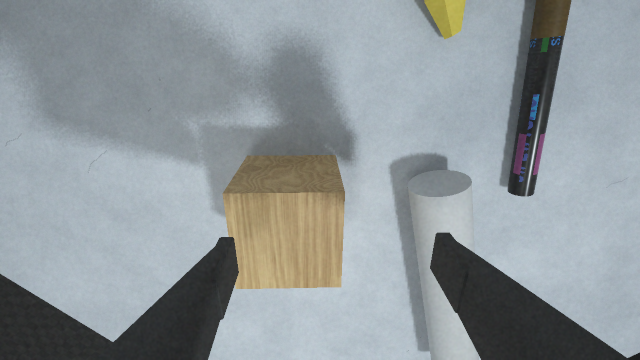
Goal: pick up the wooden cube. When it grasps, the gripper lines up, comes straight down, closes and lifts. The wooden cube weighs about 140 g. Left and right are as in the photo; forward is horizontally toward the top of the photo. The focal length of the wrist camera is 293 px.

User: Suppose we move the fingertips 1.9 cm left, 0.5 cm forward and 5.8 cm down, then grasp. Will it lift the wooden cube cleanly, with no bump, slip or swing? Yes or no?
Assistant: Yes

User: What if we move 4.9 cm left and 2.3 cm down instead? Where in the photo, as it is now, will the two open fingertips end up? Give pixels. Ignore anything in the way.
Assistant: (155, 229) and (326, 226)

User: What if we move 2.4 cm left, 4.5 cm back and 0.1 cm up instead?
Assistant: (199, 328) and (375, 323)

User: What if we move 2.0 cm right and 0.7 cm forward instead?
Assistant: (279, 241) and (477, 236)

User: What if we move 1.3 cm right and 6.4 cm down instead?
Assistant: (278, 195) and (414, 193)

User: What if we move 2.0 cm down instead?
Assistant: (245, 232) and (418, 228)

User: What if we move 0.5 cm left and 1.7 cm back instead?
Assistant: (231, 284) and (418, 279)

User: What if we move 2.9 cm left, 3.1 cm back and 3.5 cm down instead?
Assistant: (208, 262) and (357, 259)

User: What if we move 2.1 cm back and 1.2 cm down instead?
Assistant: (246, 273) and (418, 269)
